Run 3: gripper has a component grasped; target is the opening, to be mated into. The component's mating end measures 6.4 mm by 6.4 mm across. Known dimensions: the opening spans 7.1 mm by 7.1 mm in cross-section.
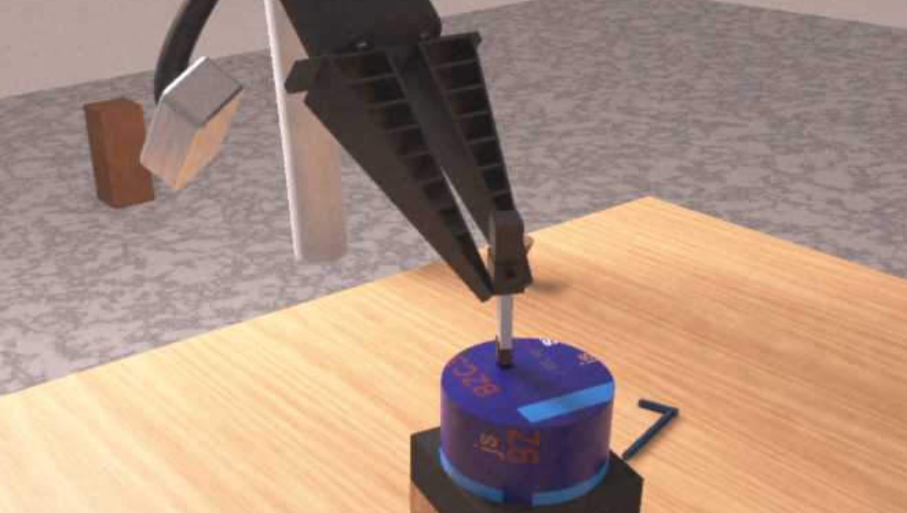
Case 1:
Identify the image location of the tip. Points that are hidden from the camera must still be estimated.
[503, 362]
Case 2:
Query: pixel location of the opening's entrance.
[505, 364]
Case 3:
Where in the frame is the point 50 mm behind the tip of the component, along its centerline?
[505, 264]
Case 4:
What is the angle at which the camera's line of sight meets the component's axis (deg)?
56.2°
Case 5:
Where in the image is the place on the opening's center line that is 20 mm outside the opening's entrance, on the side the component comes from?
[507, 325]
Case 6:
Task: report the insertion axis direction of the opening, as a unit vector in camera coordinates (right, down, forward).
[0.02, 0.88, 0.48]
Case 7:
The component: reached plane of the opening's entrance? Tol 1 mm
yes
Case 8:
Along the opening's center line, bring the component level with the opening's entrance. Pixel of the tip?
[503, 363]
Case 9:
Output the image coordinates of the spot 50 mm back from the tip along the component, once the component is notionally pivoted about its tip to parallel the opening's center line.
[507, 261]
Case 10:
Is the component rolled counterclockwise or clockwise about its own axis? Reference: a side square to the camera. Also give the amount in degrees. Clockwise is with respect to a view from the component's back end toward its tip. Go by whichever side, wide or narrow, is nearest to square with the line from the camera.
Can't tell exactly from this view: probably between 5.0° counterclockwise and 49.0° counterclockwise. A closer look or another angle would help.
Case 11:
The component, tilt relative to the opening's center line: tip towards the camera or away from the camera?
away
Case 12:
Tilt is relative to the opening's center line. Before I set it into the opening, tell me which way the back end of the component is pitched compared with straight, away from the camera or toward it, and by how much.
Toward the camera by 3.3°
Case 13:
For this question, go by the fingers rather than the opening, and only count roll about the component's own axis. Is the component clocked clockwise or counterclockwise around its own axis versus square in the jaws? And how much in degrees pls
Hard to tell from this view: probably between 55.0° clockwise and 10.0° clockwise. I'd look again from closer, or from another side.
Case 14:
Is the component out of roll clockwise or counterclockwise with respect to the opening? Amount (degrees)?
Can't tell exactly from this view: probably between 46.0° clockwise and 2.0° clockwise. A closer look or another angle would help.
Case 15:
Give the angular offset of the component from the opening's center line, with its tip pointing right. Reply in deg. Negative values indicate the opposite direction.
0.8
